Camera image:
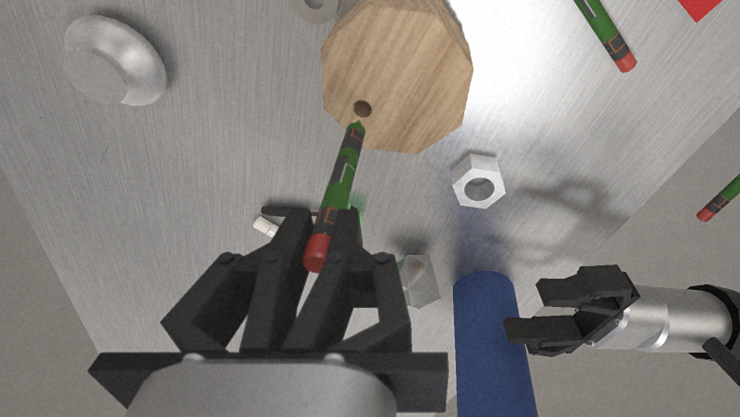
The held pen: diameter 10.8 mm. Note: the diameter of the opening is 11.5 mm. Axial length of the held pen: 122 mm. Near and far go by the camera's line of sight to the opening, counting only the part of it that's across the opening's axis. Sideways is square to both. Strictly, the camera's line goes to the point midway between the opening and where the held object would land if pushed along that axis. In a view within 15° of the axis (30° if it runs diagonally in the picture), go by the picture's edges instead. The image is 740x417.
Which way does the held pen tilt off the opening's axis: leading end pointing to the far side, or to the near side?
far side
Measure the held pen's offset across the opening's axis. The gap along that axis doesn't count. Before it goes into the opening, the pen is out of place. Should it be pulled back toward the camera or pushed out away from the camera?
Pulled back
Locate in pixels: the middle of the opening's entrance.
(362, 110)
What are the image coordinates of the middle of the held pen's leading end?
(359, 120)
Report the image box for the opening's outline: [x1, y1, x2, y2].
[353, 101, 371, 118]
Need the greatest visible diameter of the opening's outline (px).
19 px
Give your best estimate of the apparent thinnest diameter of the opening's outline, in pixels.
16 px
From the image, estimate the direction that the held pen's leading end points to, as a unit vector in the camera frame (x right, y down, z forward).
[0.00, -0.63, 0.77]
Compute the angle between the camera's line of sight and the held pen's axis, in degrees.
26°
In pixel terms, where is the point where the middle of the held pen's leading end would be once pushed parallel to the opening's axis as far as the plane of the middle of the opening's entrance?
(361, 114)
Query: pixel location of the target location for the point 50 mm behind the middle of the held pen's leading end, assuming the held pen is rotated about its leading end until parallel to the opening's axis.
(345, 169)
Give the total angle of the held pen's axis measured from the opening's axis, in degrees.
5°
